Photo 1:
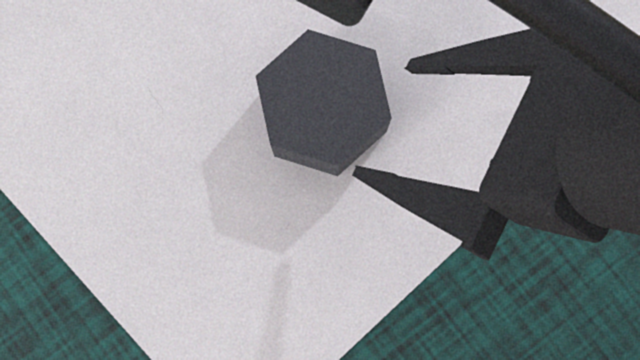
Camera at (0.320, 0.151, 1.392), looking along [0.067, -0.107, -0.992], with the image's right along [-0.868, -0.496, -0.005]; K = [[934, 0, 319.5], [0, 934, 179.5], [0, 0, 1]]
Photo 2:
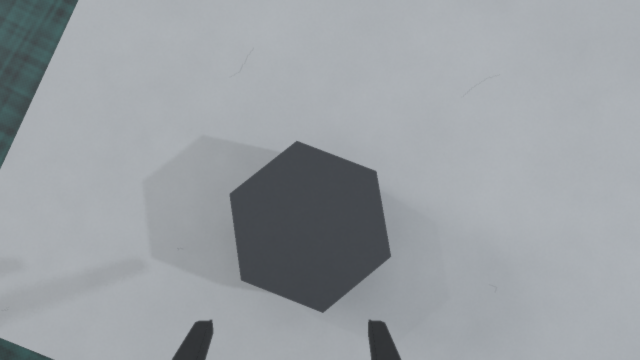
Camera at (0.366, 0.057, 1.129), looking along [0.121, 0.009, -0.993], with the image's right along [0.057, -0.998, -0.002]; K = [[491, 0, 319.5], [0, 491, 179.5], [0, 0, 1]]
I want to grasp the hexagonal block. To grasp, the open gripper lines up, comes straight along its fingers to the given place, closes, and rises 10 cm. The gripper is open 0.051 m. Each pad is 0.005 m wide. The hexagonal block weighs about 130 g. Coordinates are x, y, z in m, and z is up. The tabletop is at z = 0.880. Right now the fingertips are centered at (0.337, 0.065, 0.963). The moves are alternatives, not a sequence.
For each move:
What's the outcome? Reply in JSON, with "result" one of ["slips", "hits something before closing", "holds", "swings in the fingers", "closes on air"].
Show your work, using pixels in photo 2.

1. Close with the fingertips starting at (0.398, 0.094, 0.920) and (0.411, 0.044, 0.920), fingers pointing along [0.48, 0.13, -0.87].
Open fingertips: (239, 160) and (354, 136)
Their height above the table: 0.040 m
Way in: clear.
The fingers overlap it by 0.002 m from their tips.
They meet a corner or a slope.
That's too steep for friction to hold.
Answer: {"result": "slips"}

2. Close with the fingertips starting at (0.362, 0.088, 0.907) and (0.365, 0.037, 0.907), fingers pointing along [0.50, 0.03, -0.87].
Open fingertips: (250, 243) and (363, 243)
Their height above the table: 0.027 m
Way in: a finger hits the hexagonal block at (368, 268).
Answer: {"result": "hits something before closing"}
